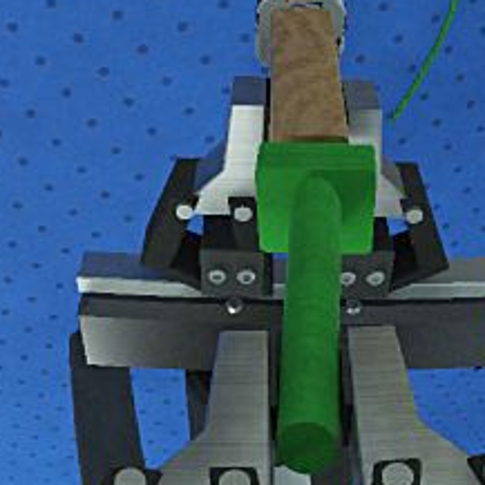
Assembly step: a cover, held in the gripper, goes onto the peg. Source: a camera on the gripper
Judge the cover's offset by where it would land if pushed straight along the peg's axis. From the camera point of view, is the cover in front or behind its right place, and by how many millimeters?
In front, 2 mm

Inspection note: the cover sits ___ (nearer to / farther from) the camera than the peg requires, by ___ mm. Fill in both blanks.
Nearer to, 2 mm

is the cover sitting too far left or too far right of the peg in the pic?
too far right

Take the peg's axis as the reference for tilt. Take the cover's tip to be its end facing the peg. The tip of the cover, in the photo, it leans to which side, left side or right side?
right

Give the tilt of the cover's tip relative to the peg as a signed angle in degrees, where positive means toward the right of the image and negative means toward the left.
+4.3°

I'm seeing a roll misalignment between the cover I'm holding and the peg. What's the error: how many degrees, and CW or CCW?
4.0° CCW

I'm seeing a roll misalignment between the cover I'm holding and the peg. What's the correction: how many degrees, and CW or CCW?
4.0° CW

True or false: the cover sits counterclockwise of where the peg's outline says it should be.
True.

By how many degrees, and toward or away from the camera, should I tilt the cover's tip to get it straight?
1.8 degrees, toward the camera.

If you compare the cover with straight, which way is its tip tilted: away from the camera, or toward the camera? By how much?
Away from the camera, 1.8 degrees

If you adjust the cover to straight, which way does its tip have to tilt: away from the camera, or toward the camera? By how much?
Toward the camera, 1.8 degrees
